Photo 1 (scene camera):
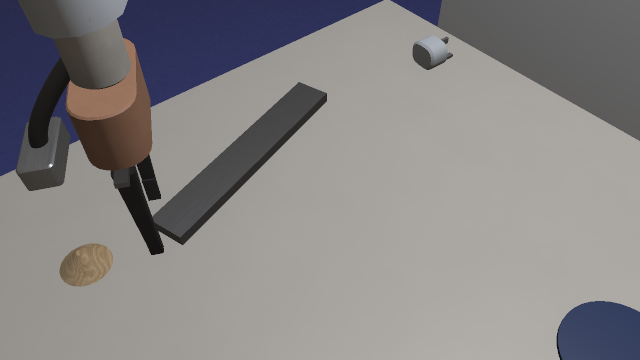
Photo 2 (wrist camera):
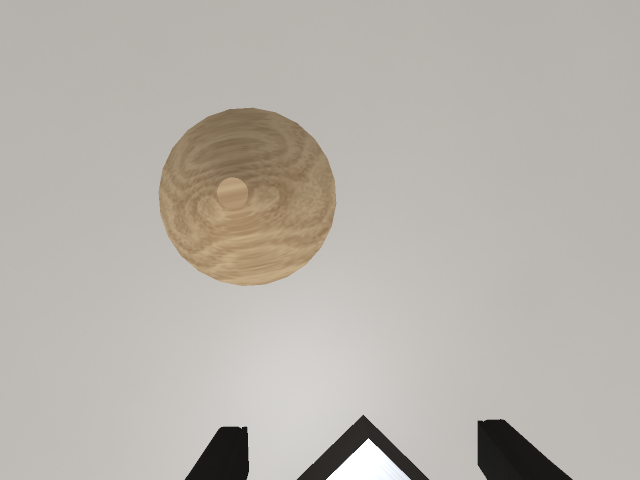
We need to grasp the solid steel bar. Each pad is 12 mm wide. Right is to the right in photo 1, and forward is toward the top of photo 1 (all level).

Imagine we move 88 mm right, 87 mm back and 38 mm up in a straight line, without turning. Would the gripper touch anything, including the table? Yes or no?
Yes
